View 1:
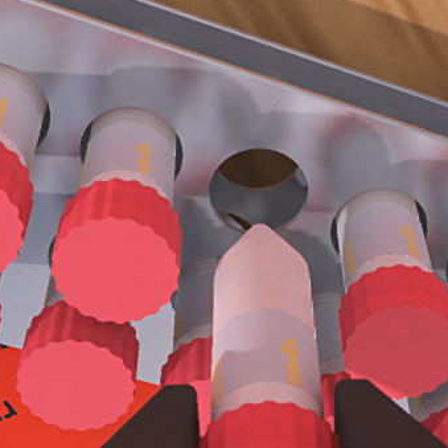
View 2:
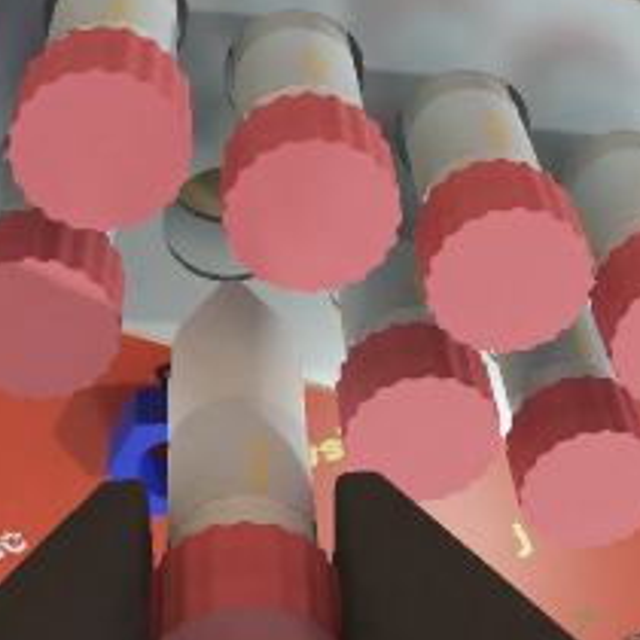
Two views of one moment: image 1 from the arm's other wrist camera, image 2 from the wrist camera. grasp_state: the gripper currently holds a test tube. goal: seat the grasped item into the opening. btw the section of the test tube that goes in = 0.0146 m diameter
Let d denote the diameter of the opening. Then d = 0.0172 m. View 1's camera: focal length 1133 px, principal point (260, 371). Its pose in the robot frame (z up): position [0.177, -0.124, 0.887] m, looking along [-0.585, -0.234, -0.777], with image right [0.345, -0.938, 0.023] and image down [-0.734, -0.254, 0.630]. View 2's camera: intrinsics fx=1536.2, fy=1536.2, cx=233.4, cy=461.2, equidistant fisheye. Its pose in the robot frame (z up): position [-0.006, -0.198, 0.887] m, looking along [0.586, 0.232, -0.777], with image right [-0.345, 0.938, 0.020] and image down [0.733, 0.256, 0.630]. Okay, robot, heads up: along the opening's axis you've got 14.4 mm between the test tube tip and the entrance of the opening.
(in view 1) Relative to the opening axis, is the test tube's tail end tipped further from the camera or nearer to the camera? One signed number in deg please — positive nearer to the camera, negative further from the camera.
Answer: 0
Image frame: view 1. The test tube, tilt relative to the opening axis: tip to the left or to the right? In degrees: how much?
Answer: 0 degrees
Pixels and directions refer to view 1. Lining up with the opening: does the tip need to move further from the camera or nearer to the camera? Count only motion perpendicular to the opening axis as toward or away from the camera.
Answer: further
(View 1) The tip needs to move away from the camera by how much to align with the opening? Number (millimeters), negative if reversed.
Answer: 1.0
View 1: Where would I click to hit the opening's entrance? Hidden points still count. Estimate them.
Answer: (258, 193)
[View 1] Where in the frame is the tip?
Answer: (260, 233)
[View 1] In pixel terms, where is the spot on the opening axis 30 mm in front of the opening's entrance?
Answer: (262, 294)
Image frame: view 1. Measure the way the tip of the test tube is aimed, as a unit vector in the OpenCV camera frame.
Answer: [-0.02, -0.63, 0.78]
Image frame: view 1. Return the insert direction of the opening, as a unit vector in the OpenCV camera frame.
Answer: [-0.02, -0.63, 0.78]
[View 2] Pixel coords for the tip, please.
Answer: (232, 292)
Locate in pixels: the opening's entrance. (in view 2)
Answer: (229, 225)
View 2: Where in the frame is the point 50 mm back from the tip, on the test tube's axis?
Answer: (243, 579)
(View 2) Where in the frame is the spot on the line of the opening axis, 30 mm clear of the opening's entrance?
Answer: (234, 360)
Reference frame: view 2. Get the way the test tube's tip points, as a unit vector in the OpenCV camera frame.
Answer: [-0.02, -0.63, 0.78]
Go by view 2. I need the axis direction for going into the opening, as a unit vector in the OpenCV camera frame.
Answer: [-0.02, -0.63, 0.78]
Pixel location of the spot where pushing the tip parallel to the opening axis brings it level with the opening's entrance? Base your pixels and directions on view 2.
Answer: (230, 231)
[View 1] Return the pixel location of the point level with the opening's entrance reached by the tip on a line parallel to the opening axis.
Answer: (258, 188)
